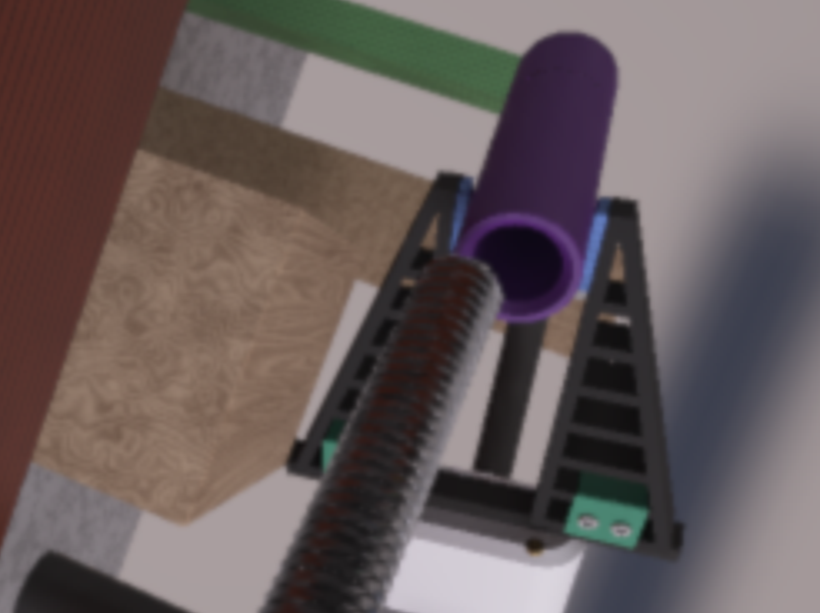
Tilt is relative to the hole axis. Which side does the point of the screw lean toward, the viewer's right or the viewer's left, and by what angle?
The viewer's right, 4°

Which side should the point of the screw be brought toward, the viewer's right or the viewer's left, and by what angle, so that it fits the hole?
The viewer's left, 4°

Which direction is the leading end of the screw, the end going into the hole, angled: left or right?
right

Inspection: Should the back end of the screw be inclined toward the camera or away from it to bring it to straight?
The back end should be inclined 6° toward the camera.

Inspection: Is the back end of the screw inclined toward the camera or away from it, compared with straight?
The back end is inclined 6° away from the camera.

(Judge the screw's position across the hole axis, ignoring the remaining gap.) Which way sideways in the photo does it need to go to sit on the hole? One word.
right

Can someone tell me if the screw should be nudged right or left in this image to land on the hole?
It should be nudged right.
